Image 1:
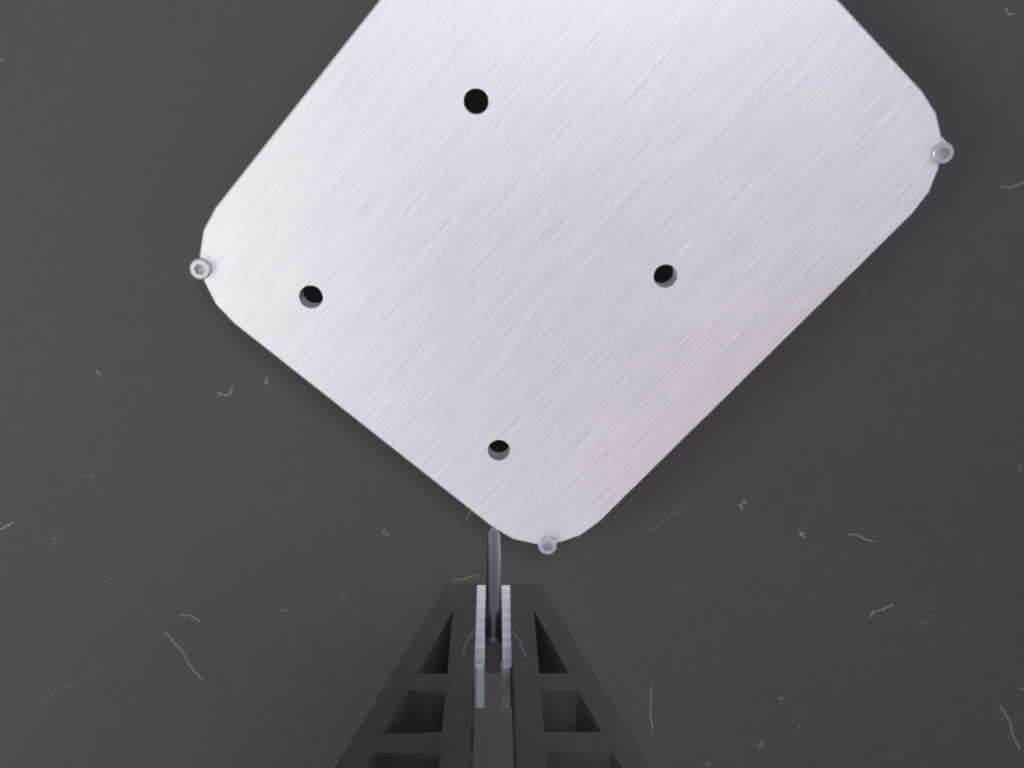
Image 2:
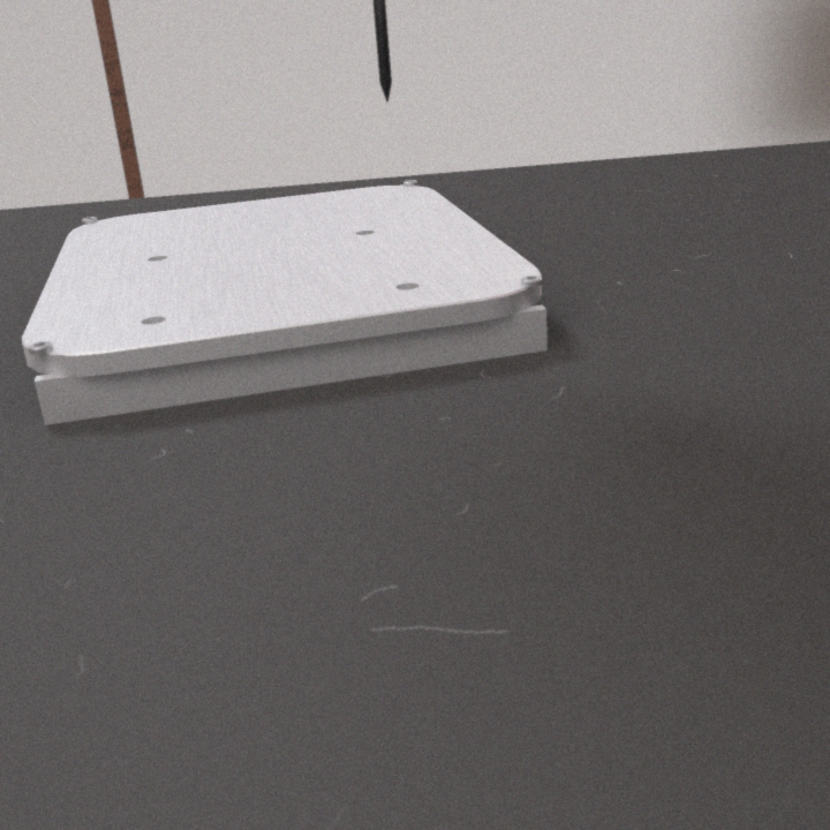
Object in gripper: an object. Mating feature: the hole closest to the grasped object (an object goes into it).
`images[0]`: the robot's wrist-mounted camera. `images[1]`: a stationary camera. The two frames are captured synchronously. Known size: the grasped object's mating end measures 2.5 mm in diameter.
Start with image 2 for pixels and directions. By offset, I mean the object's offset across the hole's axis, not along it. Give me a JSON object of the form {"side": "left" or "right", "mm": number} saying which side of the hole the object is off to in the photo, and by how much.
{"side": "left", "mm": 1.2}
